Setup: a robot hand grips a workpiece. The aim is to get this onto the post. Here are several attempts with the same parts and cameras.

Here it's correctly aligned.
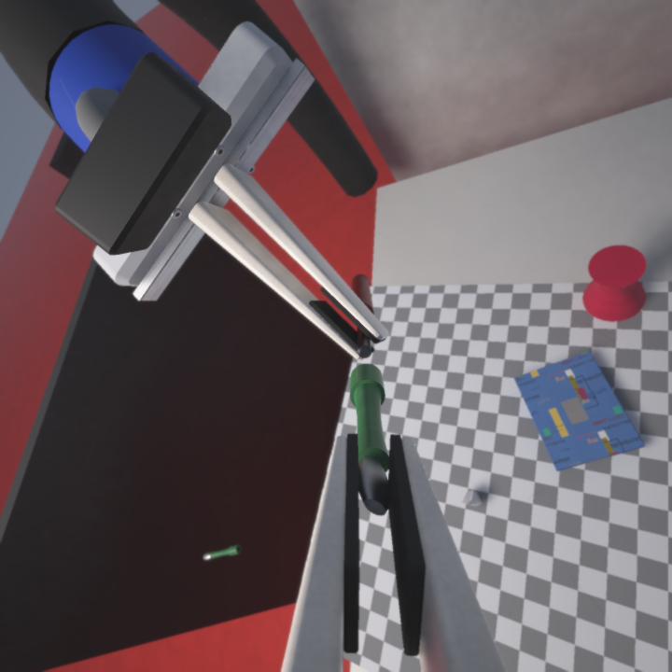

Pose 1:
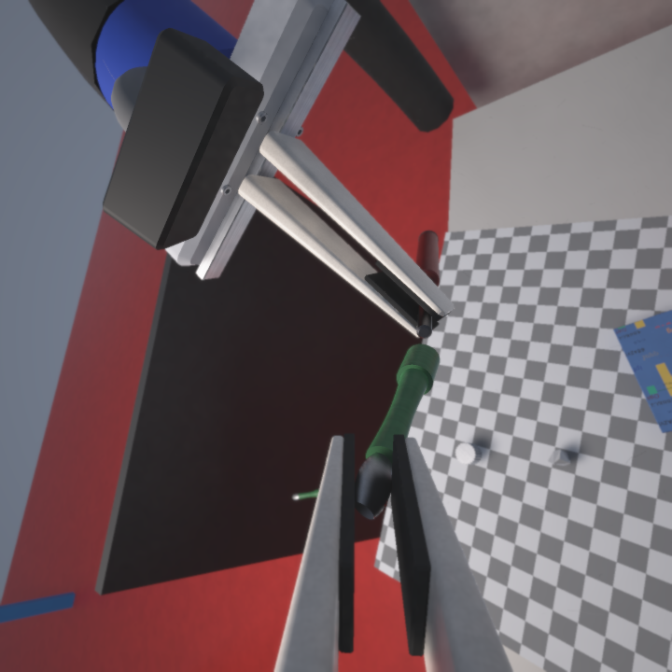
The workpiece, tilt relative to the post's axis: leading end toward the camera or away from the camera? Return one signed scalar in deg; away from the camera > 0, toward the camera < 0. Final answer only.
-1
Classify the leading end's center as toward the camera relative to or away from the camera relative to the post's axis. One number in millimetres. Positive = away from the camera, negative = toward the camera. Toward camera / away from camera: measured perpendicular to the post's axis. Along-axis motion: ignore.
-0.1

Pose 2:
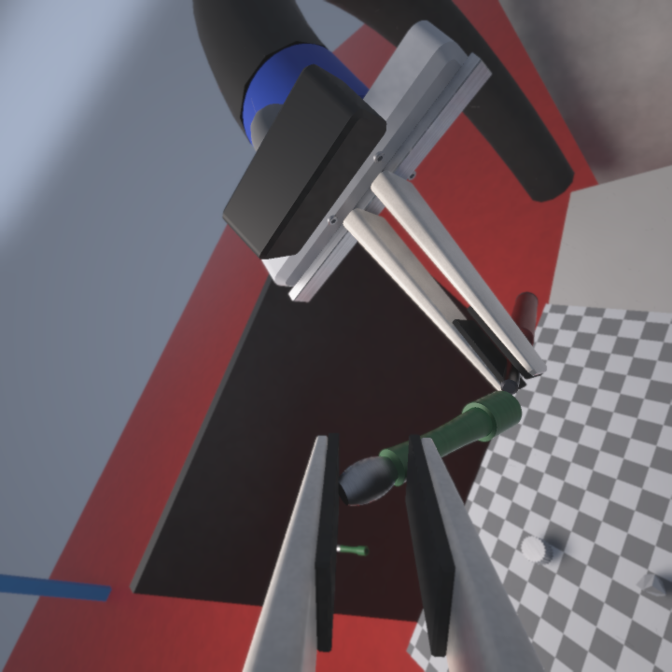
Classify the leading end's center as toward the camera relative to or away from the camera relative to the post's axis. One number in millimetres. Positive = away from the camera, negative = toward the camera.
-1.6

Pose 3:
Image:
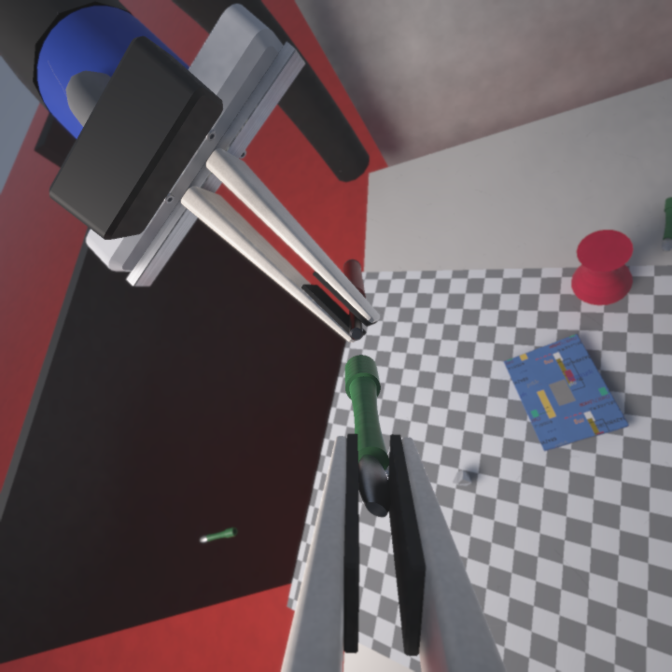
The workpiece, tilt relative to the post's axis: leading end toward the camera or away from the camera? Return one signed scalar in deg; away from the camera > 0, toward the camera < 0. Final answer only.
-2
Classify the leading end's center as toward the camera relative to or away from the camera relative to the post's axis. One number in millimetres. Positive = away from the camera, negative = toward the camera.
1.1
